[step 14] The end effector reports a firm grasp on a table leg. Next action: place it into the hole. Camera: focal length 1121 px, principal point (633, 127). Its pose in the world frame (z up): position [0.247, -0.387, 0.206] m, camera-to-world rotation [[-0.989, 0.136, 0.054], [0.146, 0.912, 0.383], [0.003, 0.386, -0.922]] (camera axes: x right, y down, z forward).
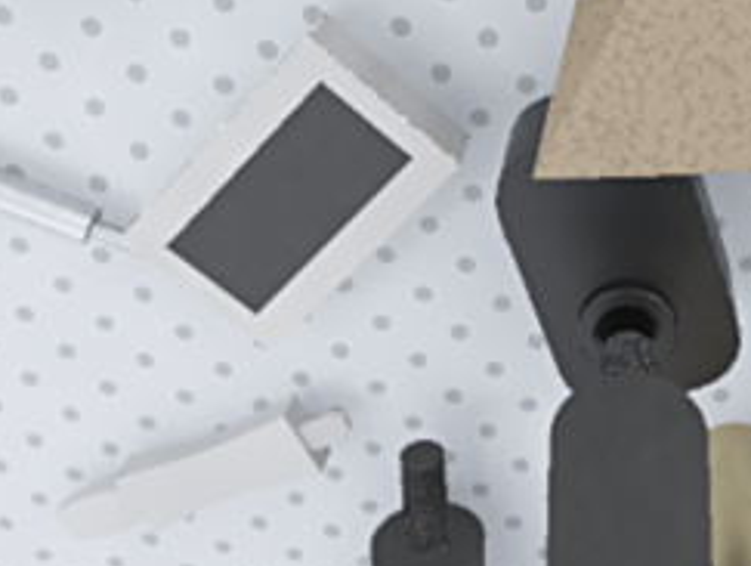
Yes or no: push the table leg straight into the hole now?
Yes. It's lined up and straight, so slide it straight in.
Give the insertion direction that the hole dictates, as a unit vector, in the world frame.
[0.00, 0.00, -1.00]
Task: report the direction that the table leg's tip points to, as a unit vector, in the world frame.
[0.00, 0.00, -1.00]
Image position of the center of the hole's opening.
(627, 333)
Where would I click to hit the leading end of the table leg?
(628, 354)
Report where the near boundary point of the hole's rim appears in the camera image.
(627, 308)
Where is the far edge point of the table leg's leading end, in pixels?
(628, 376)
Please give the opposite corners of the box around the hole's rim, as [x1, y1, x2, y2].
[597, 308, 656, 358]
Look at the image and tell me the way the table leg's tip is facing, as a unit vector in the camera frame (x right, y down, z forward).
[-0.01, -0.38, 0.92]
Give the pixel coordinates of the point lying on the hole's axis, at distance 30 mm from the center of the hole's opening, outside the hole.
(626, 438)
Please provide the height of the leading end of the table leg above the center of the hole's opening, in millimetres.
6.5 mm
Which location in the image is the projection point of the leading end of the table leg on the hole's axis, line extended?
(627, 354)
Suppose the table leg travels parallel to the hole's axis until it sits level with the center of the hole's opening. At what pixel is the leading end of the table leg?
(628, 334)
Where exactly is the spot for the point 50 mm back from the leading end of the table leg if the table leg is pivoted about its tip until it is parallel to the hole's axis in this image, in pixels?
(628, 562)
